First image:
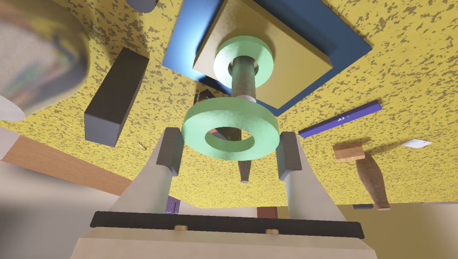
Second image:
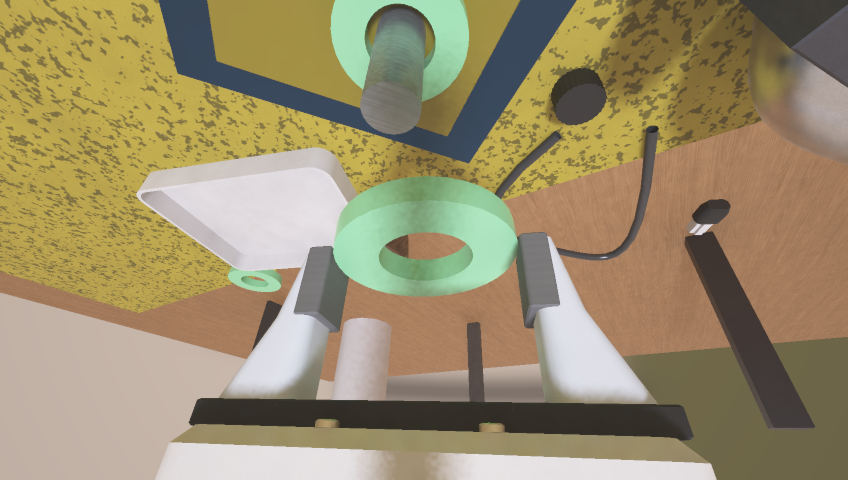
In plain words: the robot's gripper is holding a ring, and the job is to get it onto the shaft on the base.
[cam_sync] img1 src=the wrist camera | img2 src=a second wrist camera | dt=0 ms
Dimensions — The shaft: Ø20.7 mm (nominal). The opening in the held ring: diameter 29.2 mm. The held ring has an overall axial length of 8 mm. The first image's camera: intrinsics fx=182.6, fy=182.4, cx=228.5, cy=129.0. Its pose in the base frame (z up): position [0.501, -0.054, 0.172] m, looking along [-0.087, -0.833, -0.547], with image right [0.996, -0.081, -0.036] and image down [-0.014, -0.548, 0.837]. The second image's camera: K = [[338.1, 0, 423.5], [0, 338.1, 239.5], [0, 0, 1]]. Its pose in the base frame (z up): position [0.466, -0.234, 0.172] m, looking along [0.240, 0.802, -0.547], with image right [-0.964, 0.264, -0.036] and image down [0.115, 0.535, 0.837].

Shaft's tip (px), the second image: (390, 109)
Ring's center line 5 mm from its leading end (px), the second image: (425, 250)

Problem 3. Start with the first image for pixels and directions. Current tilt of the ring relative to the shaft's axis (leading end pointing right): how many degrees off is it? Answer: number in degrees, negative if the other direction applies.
+3

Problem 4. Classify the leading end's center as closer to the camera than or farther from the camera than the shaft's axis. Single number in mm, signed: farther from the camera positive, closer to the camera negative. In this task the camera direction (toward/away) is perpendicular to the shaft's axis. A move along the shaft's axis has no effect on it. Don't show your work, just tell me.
-21.5

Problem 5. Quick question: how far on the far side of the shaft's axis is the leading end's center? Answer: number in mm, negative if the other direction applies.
-21.5
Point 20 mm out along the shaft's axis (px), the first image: (243, 123)
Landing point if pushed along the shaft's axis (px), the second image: (428, 153)
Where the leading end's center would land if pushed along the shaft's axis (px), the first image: (232, 84)
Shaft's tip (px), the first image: (243, 103)
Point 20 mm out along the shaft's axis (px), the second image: (384, 150)
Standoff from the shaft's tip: 38.9 mm
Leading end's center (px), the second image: (425, 236)
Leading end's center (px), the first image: (230, 128)
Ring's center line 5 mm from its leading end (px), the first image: (230, 136)

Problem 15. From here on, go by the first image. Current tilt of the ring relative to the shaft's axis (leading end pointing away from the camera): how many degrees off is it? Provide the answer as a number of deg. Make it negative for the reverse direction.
0
